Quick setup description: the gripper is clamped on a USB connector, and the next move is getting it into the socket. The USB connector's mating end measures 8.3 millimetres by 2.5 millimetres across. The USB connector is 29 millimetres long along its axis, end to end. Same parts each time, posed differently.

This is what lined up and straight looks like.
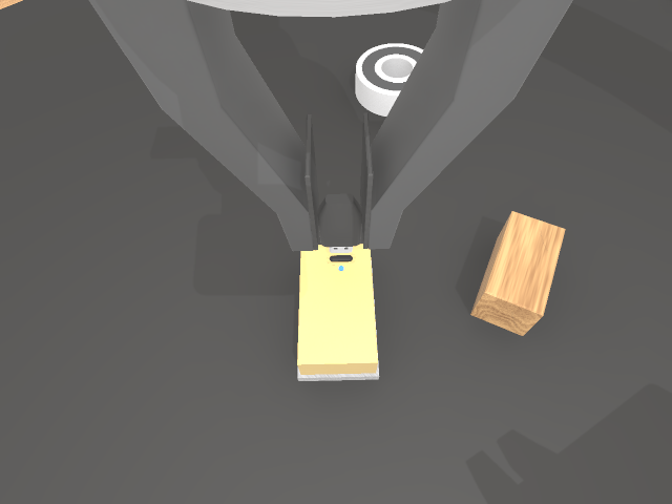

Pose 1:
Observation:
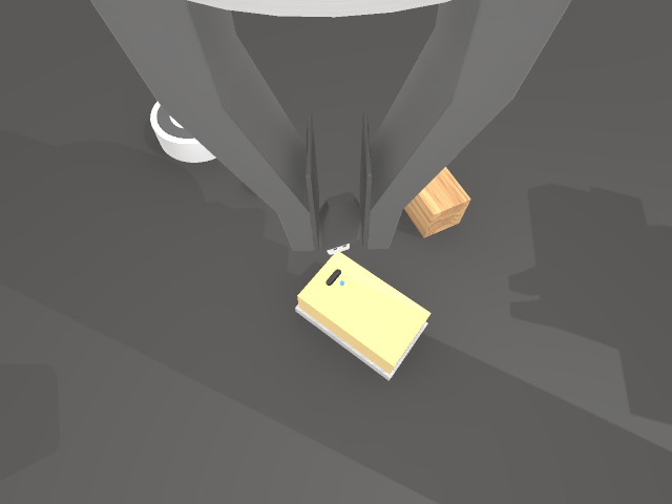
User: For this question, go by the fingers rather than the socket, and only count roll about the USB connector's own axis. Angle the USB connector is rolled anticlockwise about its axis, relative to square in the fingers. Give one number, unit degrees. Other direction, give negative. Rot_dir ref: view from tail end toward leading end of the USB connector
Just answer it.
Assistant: 20

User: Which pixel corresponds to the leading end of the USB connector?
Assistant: (338, 249)

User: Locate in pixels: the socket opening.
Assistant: (333, 277)

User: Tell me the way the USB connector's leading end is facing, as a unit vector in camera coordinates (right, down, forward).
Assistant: [-0.02, 0.50, 0.86]

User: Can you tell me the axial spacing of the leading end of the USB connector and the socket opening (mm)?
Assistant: 21.8 mm
